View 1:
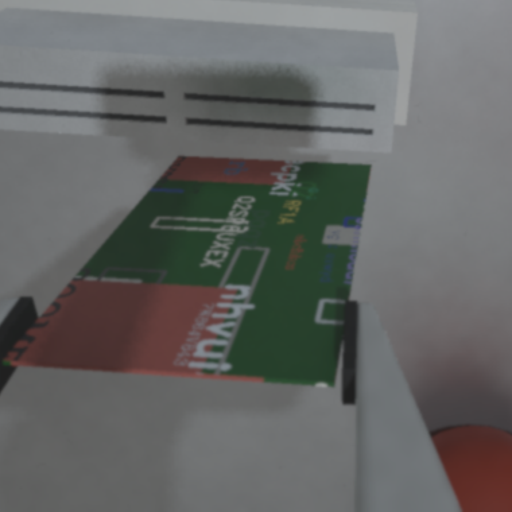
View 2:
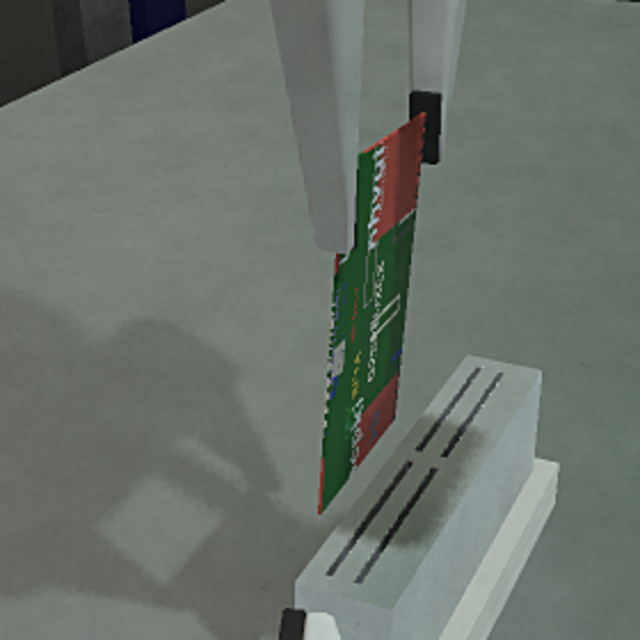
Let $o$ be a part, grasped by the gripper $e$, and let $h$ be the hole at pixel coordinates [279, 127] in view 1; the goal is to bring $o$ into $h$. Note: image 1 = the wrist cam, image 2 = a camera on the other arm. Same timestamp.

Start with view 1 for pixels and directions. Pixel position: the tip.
(274, 161)
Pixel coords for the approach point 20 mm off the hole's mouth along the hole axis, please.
(271, 156)
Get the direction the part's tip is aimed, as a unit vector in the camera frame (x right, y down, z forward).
[0.08, -0.43, 0.90]
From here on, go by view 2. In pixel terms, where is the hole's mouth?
(372, 513)
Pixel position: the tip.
(359, 463)
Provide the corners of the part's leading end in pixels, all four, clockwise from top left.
(390, 421), (393, 421), (323, 512), (319, 511)
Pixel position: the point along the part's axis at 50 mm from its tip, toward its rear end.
(374, 284)
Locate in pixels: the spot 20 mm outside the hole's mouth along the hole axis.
(372, 450)
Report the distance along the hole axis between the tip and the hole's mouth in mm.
15.3 mm
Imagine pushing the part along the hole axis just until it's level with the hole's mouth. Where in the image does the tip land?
(359, 511)
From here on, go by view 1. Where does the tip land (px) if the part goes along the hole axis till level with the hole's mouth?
(280, 138)
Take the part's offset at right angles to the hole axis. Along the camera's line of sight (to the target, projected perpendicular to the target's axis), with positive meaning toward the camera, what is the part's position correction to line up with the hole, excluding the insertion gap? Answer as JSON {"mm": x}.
{"mm": 3.5}
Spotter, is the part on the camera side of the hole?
No
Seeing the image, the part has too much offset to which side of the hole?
The right
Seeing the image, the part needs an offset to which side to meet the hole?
The left
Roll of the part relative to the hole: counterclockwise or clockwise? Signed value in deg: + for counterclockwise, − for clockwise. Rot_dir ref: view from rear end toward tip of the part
3
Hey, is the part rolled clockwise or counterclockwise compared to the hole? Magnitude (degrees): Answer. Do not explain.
Counterclockwise, 3°
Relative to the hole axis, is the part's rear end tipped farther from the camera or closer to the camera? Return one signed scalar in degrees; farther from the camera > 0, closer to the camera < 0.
-2
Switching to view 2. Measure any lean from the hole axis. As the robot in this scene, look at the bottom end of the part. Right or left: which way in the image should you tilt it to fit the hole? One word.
right
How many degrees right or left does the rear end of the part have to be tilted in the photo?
4° left.
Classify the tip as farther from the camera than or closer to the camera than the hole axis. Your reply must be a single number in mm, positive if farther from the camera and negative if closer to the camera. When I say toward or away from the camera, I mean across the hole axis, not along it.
1.2
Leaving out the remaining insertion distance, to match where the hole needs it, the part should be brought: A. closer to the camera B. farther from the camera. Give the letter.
A
